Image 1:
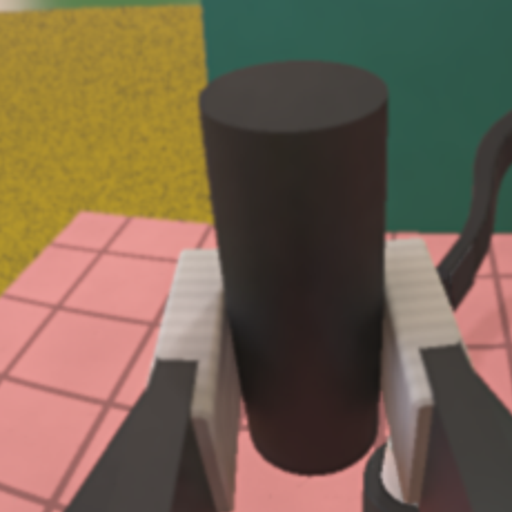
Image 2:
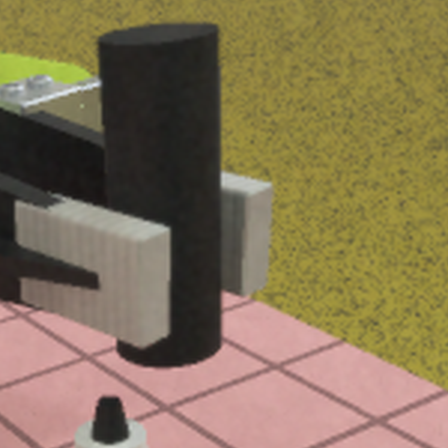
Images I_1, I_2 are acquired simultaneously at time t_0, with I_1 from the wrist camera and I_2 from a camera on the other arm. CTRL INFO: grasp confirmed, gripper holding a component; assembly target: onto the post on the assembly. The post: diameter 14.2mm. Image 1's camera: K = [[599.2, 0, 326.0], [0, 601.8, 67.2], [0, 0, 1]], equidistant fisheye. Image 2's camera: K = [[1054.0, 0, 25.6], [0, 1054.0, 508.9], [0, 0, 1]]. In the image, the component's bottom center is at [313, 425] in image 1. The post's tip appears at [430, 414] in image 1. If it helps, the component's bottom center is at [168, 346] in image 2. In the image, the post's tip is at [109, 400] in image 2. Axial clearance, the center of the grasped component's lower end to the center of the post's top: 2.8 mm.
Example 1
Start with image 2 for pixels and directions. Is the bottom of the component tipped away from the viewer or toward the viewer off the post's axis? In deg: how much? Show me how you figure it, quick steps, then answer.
If it were straight, the component would be seen about 64° from end-on
It's seen about 66° from end-on
Its top leans 66 - 64 = 2° away from the viewer, so its bottom points toward the viewer
=> 2° toward
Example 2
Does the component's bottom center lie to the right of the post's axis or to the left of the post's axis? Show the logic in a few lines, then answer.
Bottom at [168, 346], post at [109, 400]
Gap along the axis ≈ 2.8 mm
Pushed straight on, it lands at [168, 360]
Its miss has a component of 59.9 px to the right
Scale that way ≈ 5.55 px/mm
Offset = 59.9 / 5.55 = 10.8 mm
=> Right
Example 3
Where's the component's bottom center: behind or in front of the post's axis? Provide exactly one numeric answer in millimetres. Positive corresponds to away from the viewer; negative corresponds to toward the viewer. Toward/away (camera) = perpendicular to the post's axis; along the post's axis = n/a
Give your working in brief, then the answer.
Image 2: bottom at [168, 346], post at [109, 400]
Image 1: bottom at [313, 425], post at [430, 414]
Let g be the gap along the axis, d the offset away from image 2's camera, and s the offset to the right in image 2
s ≈ 10.8 mm
In image 2 it looks 9.6 mm out along the axis: 0.87 g + 0.49 d - 0.02 s = 9.6
In image 1 it looks -3.8 mm out along the axis: 0.66 g - 0.65 d + 0.38 s = -3.8
Solving: g = 2.8 mm, d = 15.0 mm
=> 15.0
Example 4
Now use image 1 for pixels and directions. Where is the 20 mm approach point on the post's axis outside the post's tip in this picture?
[440, 321]
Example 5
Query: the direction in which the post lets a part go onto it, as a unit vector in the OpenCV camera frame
[0.03, 0.96, 0.27]
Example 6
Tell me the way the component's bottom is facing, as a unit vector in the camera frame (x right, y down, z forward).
[0.03, 0.94, 0.33]
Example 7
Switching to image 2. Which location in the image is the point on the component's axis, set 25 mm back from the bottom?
[164, 212]
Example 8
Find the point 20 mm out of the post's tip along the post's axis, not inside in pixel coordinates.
[106, 294]
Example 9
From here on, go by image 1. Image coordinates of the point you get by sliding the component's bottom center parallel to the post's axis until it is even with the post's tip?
[314, 436]
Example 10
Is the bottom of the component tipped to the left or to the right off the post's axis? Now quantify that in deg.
0°
